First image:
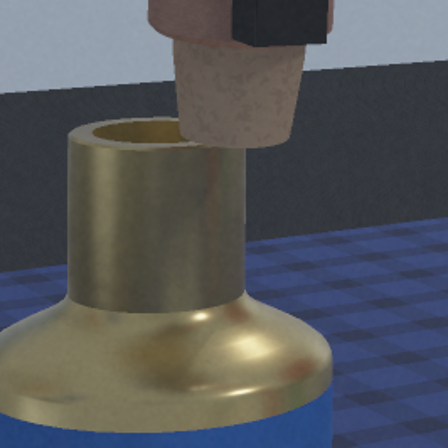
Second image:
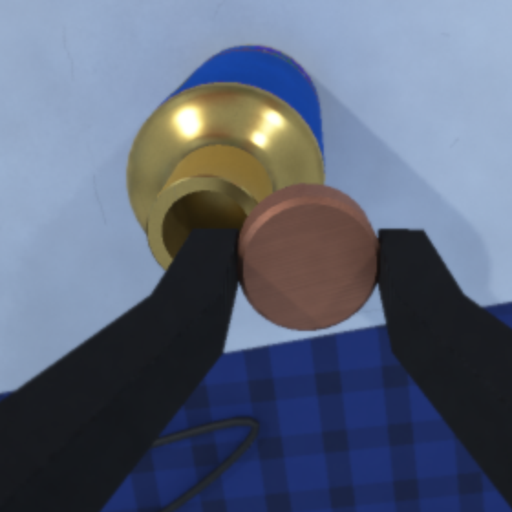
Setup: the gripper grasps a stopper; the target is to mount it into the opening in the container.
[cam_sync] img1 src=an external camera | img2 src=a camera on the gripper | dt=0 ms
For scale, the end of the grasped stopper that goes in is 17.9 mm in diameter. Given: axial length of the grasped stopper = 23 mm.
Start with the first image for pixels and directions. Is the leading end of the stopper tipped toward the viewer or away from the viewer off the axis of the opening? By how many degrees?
4° away
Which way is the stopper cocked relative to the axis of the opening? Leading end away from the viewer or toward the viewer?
Away
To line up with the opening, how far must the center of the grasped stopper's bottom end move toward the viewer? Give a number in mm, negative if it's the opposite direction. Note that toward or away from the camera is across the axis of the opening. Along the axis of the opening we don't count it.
-17.2
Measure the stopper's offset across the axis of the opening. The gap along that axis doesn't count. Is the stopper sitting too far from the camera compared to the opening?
No
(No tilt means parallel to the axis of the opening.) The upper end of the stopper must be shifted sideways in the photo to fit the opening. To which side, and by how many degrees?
Left, 2°
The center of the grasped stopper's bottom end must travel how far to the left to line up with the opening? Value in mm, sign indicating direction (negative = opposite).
10.7
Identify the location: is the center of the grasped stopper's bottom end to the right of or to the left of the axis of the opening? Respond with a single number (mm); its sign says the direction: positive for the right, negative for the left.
10.7
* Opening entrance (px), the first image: [157, 131]
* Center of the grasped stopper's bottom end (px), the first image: [235, 134]
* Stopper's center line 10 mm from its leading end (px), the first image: [238, 63]
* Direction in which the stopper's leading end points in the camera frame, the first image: [-0.07, 0.98, 0.16]
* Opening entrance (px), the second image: [206, 232]
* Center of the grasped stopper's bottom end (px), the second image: [300, 218]
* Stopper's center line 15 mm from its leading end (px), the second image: [306, 247]
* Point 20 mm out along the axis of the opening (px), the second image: [190, 276]
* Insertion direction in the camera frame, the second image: [-0.02, -0.21, 0.98]
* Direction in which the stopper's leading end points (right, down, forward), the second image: [-0.10, -0.21, 0.97]
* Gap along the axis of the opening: 2.7 mm
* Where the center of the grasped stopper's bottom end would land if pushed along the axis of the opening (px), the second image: [300, 213]
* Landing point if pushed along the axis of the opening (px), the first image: [234, 153]
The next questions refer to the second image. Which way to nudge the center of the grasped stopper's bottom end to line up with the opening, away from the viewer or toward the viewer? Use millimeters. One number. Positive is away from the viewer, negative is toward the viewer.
8.4
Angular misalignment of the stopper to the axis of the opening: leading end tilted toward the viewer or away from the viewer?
Away
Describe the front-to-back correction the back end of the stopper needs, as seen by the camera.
Leaning away from the camera
